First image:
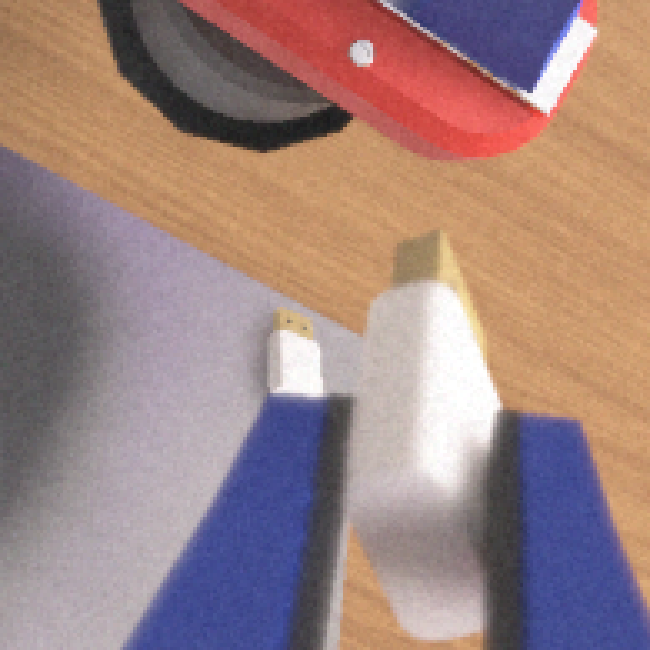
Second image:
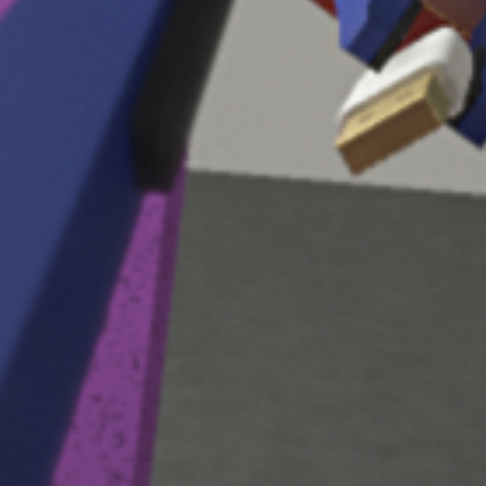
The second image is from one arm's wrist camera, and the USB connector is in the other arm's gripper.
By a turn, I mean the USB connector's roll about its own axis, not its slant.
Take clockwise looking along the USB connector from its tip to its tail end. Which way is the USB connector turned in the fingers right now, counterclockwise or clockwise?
clockwise
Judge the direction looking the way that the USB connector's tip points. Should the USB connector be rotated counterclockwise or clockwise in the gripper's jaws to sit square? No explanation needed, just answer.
clockwise
